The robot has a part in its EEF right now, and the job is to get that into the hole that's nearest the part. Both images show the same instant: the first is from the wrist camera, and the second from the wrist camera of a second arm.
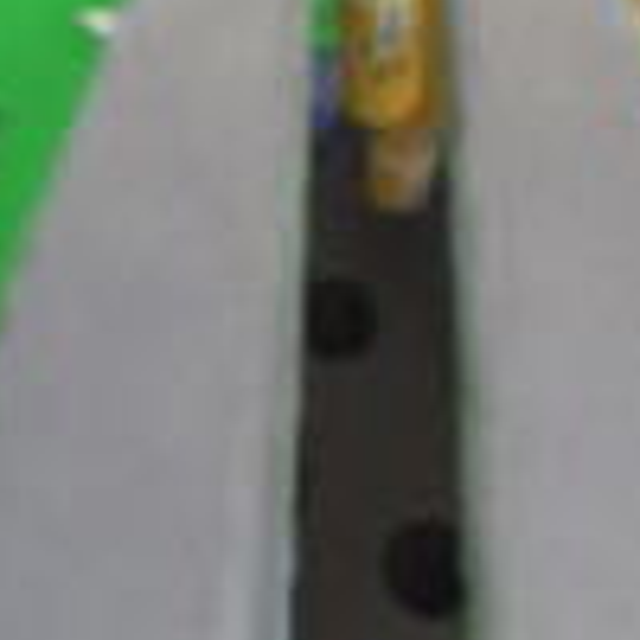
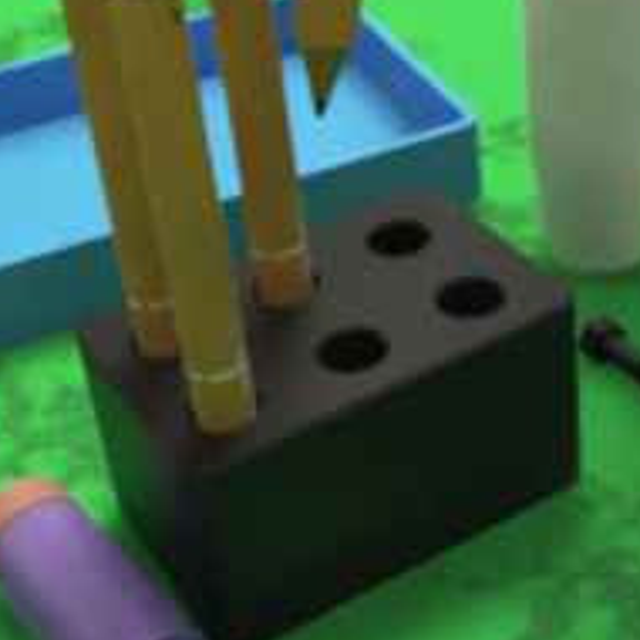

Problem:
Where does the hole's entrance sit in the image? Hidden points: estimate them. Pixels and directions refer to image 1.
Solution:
(334, 314)

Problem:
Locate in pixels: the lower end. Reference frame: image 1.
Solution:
(377, 132)

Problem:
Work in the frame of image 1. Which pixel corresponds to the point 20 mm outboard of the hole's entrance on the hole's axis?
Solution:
(354, 229)

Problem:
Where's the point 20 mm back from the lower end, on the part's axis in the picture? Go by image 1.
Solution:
(377, 51)

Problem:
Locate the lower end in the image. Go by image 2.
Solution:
(319, 116)

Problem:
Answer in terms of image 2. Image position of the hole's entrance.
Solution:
(352, 349)

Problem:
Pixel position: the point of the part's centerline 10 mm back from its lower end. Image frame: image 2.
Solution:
(324, 50)

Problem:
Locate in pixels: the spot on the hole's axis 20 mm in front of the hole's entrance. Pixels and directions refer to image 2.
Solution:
(337, 240)

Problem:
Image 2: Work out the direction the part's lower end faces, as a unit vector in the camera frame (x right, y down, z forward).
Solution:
[-0.07, 0.87, 0.48]

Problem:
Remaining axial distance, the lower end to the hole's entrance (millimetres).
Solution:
40.7 mm

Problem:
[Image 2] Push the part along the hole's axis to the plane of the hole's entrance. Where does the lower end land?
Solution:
(351, 348)

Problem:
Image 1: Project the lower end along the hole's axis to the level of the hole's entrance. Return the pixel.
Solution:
(336, 315)

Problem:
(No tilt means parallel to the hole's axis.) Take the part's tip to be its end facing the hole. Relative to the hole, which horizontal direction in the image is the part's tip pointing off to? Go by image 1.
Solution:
Right

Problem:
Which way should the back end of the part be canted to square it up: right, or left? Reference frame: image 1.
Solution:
It should be canted right.

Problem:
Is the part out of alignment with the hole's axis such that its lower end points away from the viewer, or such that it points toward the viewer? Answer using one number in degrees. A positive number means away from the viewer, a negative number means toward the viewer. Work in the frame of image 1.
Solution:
9

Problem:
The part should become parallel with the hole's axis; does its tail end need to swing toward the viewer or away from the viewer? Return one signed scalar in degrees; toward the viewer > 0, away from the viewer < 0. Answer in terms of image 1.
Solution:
-9

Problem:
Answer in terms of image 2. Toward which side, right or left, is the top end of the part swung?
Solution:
right
